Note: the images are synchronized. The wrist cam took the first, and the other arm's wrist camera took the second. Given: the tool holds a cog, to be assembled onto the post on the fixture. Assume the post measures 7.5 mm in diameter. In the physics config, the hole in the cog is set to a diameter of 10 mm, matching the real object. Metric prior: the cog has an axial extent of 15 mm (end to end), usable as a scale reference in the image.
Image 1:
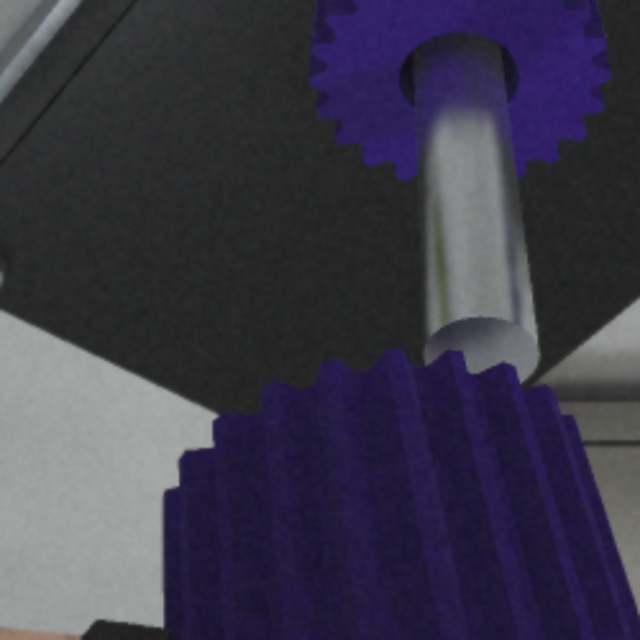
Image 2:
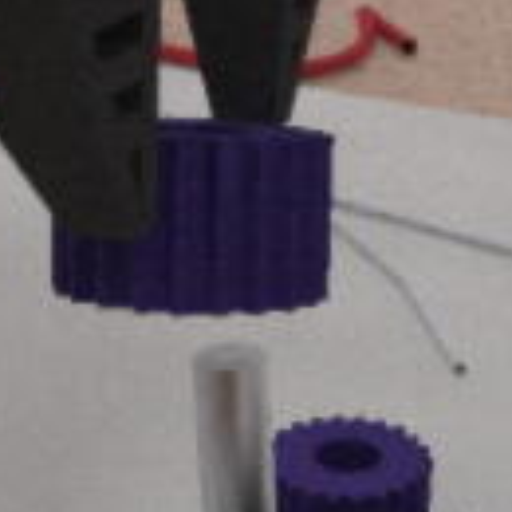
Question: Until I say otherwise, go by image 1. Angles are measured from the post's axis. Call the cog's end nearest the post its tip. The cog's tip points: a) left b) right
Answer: a
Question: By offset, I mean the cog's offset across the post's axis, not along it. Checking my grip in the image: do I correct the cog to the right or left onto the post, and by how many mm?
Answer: Right, 7 mm
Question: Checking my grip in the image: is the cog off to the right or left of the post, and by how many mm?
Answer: Left, 7 mm
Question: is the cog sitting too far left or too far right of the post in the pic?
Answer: too far left
